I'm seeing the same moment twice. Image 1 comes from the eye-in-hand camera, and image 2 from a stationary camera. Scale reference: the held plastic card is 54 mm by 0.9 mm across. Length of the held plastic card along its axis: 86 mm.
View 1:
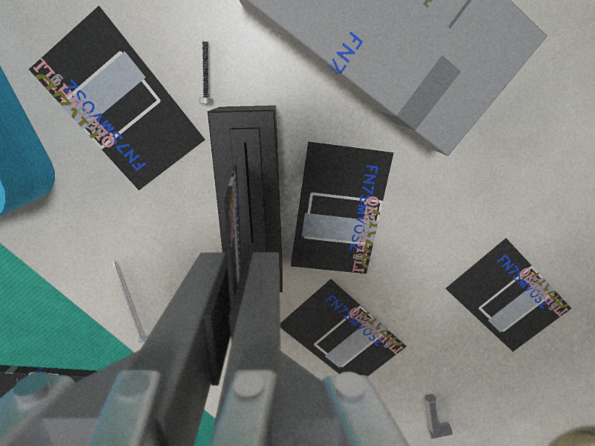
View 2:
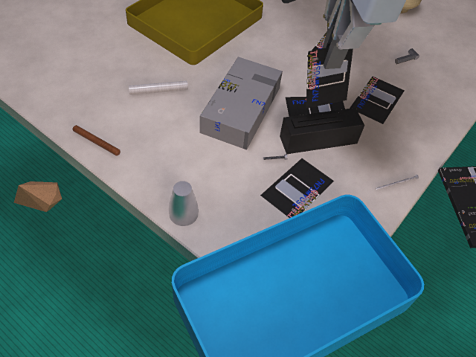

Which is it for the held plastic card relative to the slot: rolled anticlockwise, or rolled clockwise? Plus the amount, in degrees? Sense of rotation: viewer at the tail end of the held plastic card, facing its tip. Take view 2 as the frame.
1° clockwise

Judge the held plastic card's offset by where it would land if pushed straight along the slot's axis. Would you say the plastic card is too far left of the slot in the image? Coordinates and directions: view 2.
No

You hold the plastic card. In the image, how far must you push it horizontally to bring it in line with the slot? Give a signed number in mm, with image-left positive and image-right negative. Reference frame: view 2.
+5.5 mm

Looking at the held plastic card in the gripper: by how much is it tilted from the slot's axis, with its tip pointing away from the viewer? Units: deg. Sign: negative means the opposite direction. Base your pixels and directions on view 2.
-2

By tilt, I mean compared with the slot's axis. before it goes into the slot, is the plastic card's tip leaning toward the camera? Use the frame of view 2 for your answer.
yes

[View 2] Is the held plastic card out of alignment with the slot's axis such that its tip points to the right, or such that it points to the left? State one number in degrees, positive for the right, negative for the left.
9

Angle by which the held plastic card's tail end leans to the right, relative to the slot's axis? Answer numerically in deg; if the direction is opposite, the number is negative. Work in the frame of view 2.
-9
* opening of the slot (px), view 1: (249, 195)
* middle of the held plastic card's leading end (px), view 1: (239, 225)
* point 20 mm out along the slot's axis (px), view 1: (245, 207)
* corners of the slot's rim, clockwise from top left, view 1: (244, 144), (246, 144), (253, 241), (251, 241)
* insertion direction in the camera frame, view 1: [-0.04, -0.36, 0.93]
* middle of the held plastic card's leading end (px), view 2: (326, 104)
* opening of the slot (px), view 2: (317, 119)
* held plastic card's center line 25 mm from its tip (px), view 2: (327, 88)
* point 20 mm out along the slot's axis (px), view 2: (320, 108)
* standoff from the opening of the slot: 29.7 mm
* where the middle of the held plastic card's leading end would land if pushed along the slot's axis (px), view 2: (321, 120)
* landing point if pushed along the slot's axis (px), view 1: (245, 204)

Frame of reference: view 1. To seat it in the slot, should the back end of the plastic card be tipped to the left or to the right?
left

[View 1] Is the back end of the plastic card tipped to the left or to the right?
right
